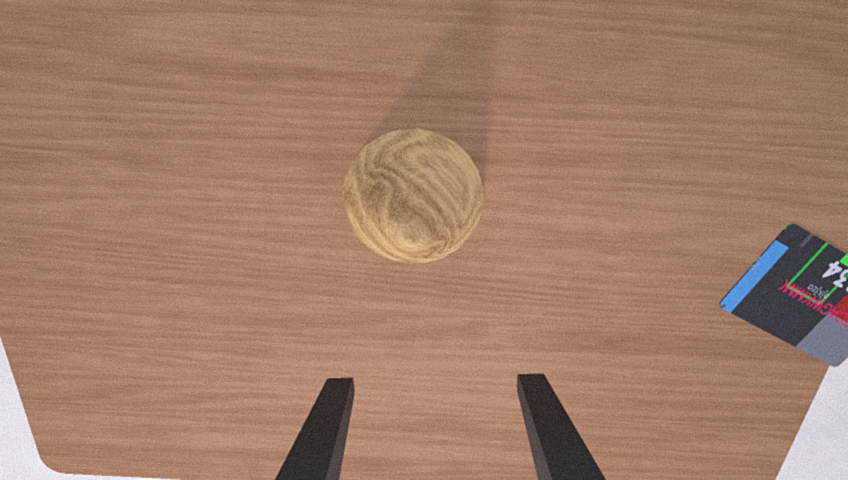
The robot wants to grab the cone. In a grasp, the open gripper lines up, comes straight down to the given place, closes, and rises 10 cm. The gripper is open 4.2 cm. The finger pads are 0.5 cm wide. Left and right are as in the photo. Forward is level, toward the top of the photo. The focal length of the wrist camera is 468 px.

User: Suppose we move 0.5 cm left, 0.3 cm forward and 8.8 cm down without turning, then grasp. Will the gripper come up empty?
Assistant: Yes

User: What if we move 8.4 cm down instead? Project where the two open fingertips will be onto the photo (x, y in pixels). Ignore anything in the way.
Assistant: [382, 252] and [481, 250]

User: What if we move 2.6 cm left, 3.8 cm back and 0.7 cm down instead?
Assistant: [278, 472] and [416, 469]

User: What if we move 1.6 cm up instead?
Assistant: [344, 429] and [529, 426]
